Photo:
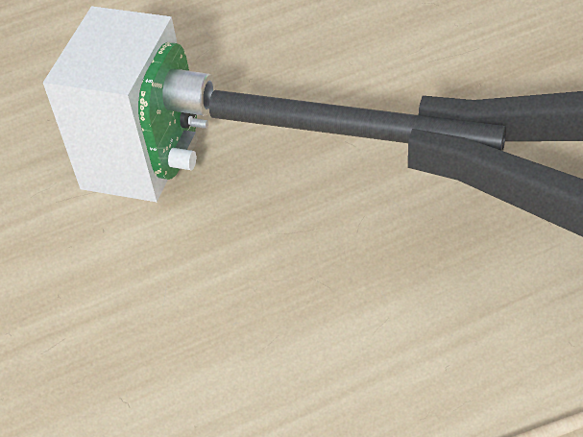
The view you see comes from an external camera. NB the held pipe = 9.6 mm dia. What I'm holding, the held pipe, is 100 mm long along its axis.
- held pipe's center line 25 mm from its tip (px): [283, 112]
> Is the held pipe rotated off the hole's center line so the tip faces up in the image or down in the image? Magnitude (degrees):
1° down
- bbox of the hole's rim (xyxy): [203, 80, 213, 109]
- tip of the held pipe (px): [214, 104]
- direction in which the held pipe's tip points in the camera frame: [-0.96, -0.15, 0.22]
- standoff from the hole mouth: 3.4 mm
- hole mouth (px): [208, 94]
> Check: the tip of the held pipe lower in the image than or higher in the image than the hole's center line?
lower
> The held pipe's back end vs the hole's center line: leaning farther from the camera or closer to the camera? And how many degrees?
2° closer
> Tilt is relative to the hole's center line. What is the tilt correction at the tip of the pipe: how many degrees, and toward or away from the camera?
2° toward the camera
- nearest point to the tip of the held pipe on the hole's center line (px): [217, 96]
